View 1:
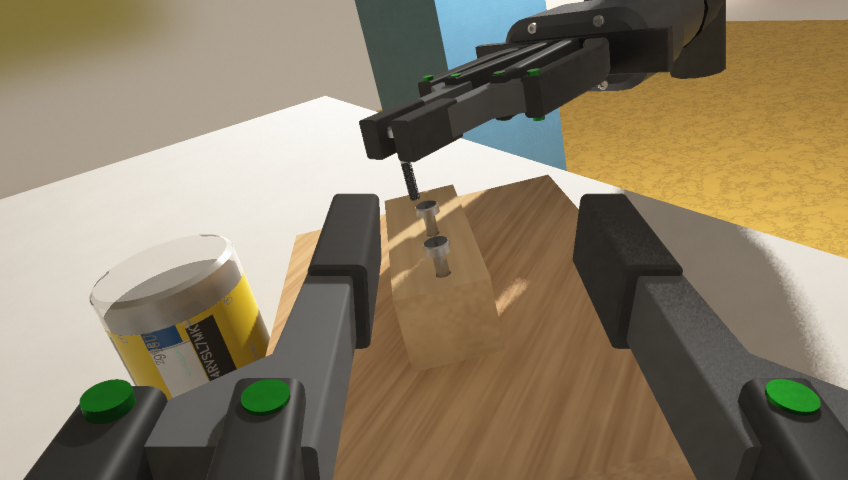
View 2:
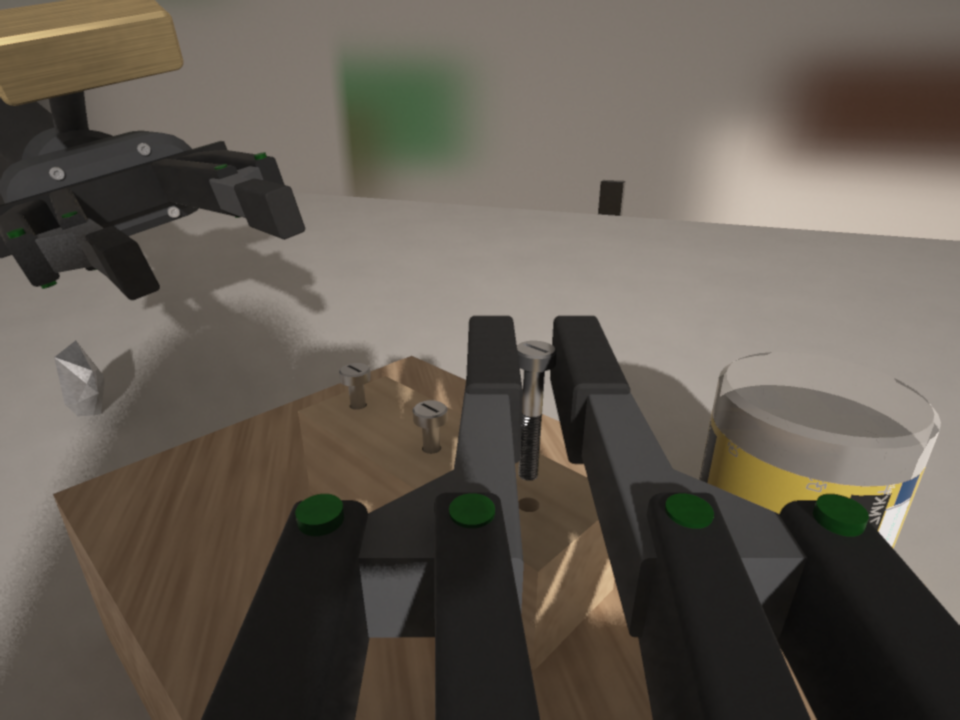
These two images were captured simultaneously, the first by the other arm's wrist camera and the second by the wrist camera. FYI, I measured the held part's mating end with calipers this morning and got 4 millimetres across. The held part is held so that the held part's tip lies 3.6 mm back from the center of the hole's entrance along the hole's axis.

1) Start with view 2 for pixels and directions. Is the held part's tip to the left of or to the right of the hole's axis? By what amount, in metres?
Left, 0.0004 m
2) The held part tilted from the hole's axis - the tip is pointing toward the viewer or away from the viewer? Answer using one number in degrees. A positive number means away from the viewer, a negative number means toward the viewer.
-0.1
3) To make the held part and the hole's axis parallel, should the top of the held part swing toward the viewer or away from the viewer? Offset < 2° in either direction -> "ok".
ok
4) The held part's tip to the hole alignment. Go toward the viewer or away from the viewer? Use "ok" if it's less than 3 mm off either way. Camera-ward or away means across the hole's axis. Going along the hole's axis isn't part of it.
Toward
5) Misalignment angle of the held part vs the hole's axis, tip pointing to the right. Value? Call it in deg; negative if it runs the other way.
-0.8
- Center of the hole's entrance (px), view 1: (425, 202)
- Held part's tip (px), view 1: (415, 198)
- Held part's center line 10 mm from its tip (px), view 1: (408, 173)
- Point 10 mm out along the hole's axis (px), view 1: (419, 177)
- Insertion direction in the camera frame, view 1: [0.22, 0.88, 0.42]
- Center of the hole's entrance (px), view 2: (528, 504)
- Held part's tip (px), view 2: (528, 475)
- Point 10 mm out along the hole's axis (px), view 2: (530, 461)
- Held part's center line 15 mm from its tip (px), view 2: (532, 409)
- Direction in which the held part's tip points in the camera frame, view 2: [-0.01, 0.91, 0.42]
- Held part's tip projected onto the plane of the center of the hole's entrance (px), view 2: (527, 490)
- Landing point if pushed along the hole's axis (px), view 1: (417, 207)
